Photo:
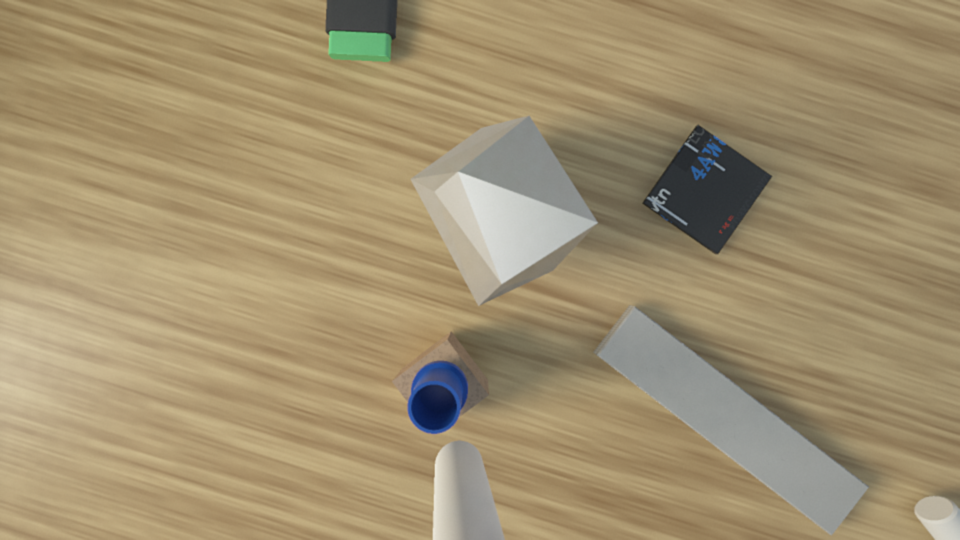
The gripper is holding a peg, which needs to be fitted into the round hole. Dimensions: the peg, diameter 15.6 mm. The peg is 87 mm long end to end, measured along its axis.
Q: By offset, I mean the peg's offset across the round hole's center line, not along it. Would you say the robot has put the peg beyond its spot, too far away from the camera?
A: Yes

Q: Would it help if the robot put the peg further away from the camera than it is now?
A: No

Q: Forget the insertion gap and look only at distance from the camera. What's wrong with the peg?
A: Too far from the camera.

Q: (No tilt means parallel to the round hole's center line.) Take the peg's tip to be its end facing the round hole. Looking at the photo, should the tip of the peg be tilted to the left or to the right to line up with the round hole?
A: To the right.

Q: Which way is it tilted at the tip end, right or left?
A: left

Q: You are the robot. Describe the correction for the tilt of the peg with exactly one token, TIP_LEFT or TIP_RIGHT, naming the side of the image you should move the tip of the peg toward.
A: TIP_RIGHT

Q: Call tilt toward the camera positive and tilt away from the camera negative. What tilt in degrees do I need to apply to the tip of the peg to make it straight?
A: +5.7°

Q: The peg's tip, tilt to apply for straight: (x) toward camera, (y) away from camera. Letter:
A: x

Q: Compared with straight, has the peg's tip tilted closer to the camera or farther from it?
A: Farther from the camera.

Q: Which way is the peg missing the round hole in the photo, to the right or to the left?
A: It's missing it to the right.

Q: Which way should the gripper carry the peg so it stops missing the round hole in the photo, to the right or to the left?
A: It should carry it to the left.
